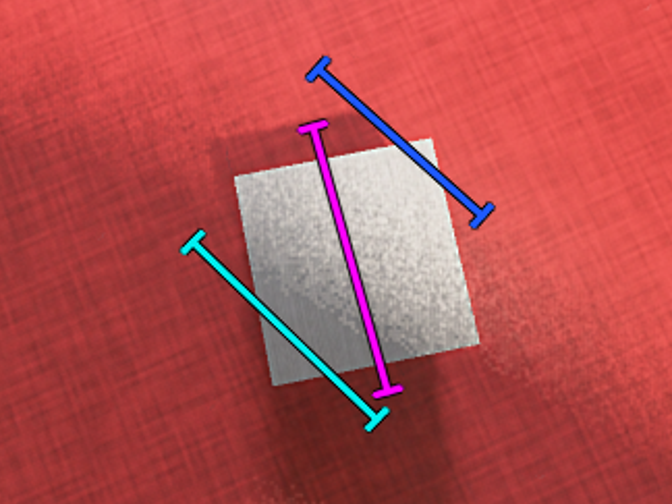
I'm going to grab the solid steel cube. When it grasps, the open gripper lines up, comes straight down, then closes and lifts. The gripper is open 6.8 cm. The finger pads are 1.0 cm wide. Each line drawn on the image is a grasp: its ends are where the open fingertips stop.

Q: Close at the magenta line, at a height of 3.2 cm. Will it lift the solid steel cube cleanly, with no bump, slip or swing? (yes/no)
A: yes
